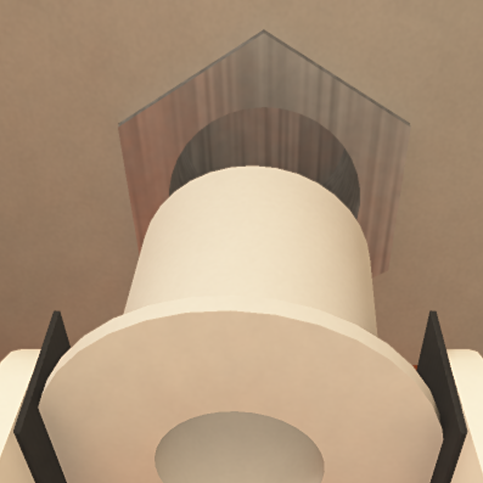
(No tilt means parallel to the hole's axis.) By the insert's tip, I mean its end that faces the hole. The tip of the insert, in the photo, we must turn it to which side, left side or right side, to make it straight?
left

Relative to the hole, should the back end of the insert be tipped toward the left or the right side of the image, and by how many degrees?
Toward the right side, 2.2 degrees

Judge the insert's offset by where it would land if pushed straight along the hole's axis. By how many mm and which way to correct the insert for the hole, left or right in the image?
1.2 mm right

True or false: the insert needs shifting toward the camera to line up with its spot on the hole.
False

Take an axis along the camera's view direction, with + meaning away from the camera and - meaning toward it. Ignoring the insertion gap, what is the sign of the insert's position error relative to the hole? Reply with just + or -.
-
